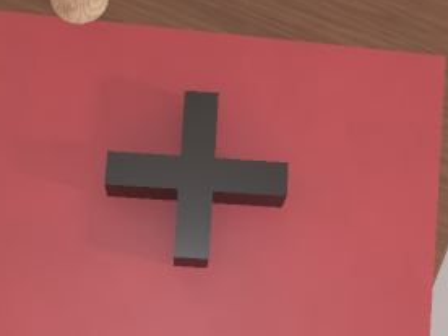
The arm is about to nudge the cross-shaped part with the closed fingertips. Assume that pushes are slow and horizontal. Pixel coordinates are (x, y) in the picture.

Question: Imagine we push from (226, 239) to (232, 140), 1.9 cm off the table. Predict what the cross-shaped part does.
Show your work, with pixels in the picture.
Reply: In the picture, it goes mostly up.
The center of mass is at (195, 179).
The push's line passes right of the center of mass.
Pushing up, right of the center of mass, turns it counterclockwise.
Answer: It slides, and turns counterclockwise by about 40° (seen from above).
